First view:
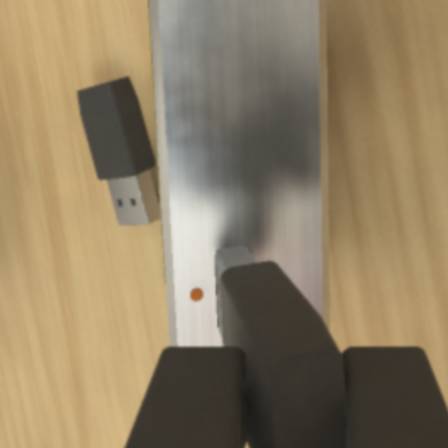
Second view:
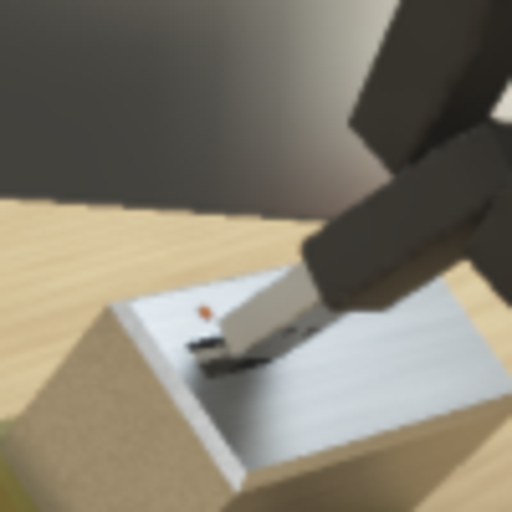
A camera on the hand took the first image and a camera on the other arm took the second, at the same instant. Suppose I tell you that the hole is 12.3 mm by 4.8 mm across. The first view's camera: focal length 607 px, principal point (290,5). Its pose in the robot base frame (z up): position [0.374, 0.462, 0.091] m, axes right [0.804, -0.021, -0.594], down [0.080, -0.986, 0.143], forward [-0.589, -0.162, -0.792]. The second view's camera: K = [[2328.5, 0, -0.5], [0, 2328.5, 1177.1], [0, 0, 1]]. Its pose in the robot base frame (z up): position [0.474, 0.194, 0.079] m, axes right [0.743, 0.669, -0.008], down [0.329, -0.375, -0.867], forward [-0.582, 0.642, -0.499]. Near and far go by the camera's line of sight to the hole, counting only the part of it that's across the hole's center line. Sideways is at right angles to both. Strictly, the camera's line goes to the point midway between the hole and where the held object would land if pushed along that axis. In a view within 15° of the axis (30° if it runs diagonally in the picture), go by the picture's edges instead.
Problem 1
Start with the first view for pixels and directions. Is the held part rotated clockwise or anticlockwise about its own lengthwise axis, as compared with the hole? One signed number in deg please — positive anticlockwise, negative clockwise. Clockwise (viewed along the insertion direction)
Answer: -1
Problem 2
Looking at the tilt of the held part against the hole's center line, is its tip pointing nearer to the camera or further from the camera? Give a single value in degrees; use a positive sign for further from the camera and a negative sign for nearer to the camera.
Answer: +13
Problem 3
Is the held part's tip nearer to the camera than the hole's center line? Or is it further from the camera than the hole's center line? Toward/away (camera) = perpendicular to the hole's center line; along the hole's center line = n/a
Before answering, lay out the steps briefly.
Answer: The first view: tip at (232,288), hole at (231,290)
The second view: tip at (248,339), hole at (230,352)
Let g be the gap along the axis, d the offset away from the first view's camera, and s the offset to the right in the first view
s ≈ 0.1 mm
In the first view it looks -0.3 mm out along the axis: 0.56 g + 0.83 d = -0.3
In the second view it looks 2.2 mm out along the axis: 0.84 g - 0.5 d - 0.19 s = 2.2
Solving: g = 1.7 mm, d = -1.5 mm
So: Nearer
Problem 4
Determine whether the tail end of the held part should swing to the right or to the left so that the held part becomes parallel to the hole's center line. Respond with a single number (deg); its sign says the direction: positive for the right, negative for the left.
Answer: -11
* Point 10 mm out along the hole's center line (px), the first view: (234,337)
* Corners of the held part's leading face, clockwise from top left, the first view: (214,249), (245,244), (249,327), (218,333)
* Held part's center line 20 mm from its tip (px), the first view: (268,354)
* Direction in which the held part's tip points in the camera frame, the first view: [-0.30, 0.07, 0.95]
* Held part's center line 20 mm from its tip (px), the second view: (404,236)
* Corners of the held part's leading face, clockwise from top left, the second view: (214,320), (265,320), (282,358), (232,359)
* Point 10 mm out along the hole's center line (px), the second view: (286,288)
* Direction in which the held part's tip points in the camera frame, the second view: [-0.73, 0.31, 0.61]
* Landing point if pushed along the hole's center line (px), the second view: (239,350)
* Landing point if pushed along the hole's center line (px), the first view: (231,281)
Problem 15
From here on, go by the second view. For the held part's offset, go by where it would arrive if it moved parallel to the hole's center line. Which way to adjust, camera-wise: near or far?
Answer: Near.
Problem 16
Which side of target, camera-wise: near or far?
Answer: Far.
